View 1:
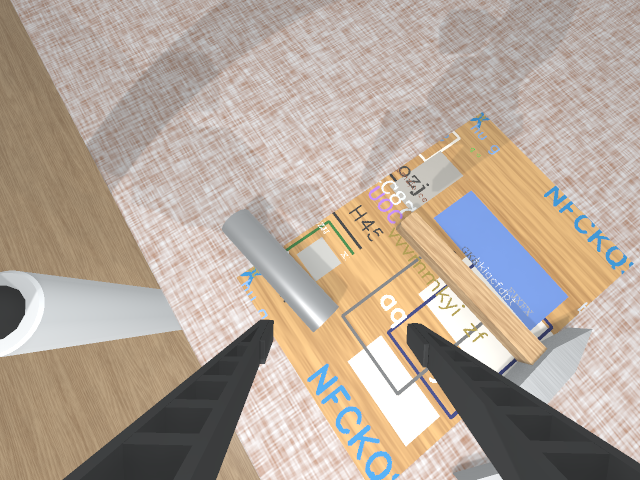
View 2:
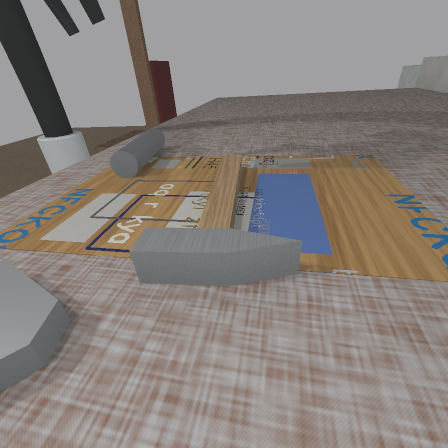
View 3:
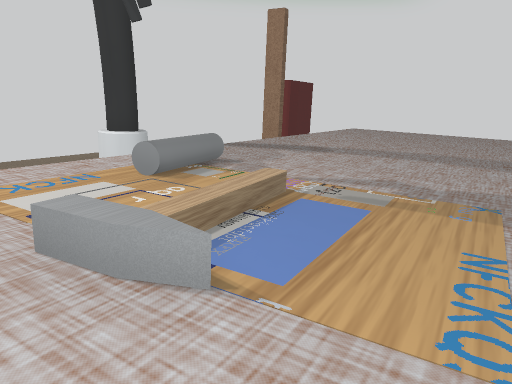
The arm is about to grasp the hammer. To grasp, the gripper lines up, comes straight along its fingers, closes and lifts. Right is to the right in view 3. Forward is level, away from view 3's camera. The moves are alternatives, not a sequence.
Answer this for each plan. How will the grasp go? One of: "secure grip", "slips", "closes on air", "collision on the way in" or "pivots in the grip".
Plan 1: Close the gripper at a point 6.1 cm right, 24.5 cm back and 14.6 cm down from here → collision on the way in
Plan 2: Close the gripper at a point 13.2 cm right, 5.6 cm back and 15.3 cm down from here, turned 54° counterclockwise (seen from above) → pivots in the grip
